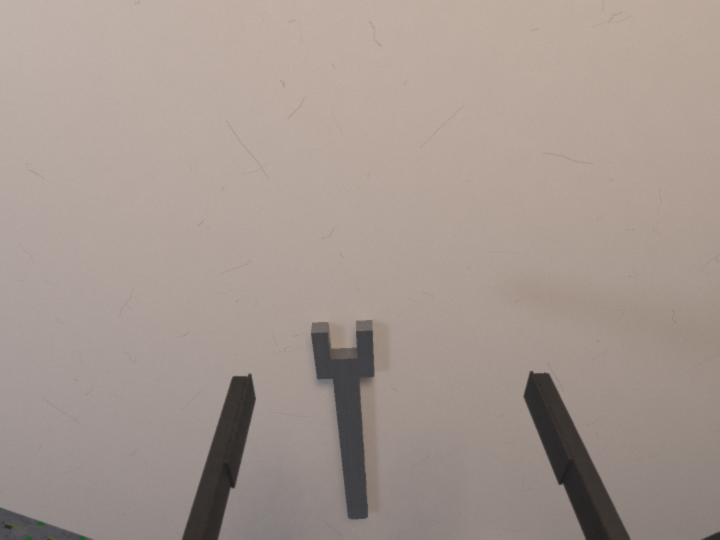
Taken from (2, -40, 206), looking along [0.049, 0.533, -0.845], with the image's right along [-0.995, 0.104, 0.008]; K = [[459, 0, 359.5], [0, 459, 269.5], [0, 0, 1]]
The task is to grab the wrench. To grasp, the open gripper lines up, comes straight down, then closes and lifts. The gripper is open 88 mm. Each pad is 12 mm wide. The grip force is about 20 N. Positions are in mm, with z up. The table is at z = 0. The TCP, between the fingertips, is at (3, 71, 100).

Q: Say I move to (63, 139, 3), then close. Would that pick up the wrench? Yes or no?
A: No

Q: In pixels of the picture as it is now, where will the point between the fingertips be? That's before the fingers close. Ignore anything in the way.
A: (285, 352)

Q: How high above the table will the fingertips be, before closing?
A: 3 mm

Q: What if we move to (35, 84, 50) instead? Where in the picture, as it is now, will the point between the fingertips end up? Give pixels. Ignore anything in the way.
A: (310, 325)

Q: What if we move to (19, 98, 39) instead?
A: (350, 330)
